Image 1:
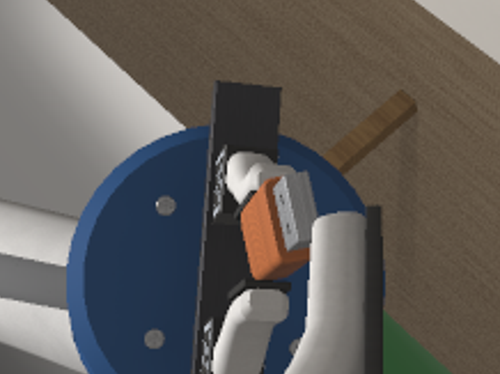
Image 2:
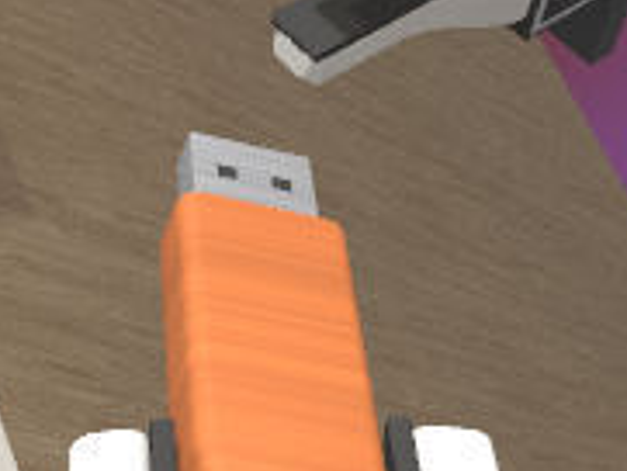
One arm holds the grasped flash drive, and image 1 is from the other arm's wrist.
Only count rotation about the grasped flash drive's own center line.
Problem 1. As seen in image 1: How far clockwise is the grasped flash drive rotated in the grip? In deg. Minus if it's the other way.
-16
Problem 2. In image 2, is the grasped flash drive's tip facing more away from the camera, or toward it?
away
